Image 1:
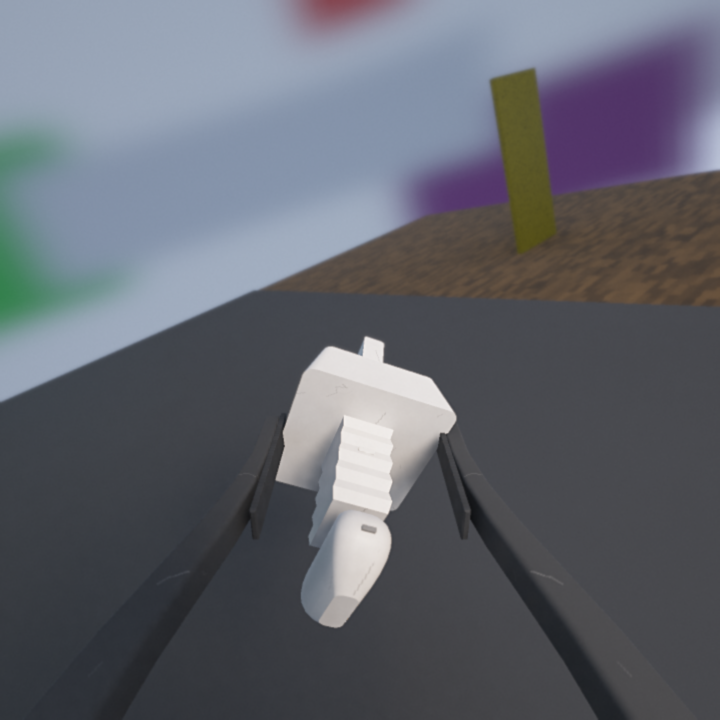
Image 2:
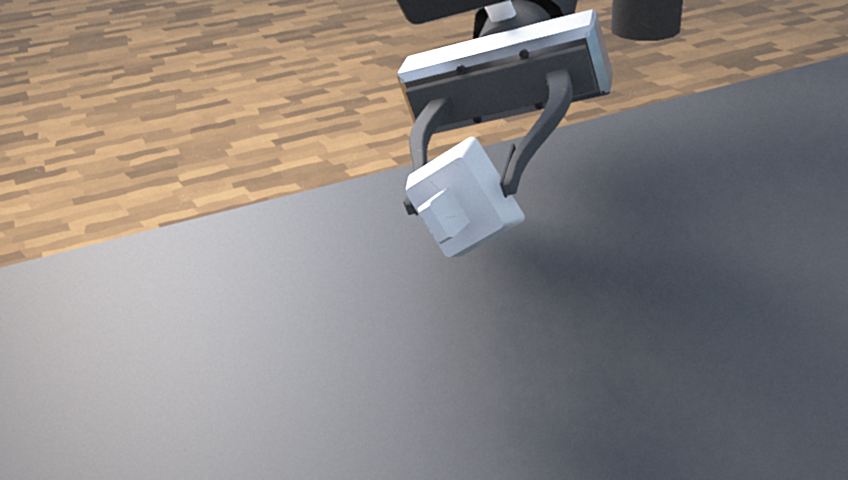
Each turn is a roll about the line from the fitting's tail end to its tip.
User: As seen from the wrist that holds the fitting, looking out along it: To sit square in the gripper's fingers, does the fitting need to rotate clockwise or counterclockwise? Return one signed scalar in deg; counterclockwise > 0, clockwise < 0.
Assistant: 19
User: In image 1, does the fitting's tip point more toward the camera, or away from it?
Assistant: away
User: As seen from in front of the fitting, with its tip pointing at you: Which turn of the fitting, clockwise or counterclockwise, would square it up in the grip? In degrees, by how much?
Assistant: 19° clockwise
